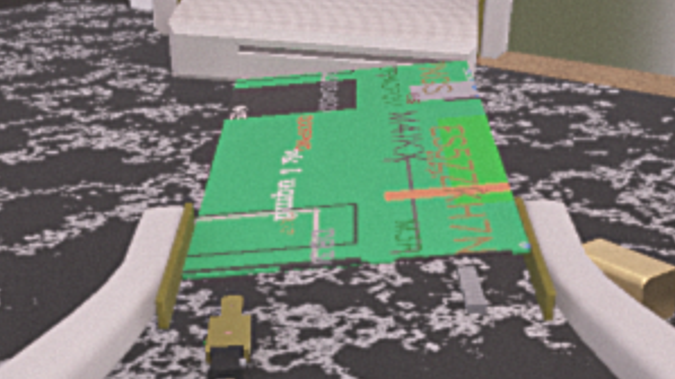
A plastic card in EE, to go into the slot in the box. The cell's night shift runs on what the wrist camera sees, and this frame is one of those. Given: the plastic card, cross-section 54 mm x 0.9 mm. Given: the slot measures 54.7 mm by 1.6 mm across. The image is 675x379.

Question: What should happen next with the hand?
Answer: Swing the plastic card's back end 5 deg to the left and 8 deg away from the viewer, pivoting on its leading end. Roll it 7 deg clockwise, as seen from its back end. Move the plastic card 2 mm to the left and 2 mm away from the viewer. Then slide it straight in.
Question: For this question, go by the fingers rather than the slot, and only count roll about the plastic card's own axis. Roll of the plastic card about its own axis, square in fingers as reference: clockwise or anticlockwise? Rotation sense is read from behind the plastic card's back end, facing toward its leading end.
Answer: Anticlockwise
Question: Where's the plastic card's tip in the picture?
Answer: (351, 71)
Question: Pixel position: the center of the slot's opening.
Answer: (348, 56)
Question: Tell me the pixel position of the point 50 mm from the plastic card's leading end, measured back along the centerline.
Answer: (353, 163)
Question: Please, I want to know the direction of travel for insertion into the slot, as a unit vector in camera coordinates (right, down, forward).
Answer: [0.09, -0.57, 0.81]
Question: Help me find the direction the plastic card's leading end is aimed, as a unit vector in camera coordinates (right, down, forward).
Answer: [-0.01, -0.48, 0.88]
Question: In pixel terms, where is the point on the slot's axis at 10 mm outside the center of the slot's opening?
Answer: (343, 75)
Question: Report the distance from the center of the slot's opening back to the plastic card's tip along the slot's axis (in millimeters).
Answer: 12 mm
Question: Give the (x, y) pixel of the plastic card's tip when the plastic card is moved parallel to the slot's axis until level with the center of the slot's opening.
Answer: (356, 49)
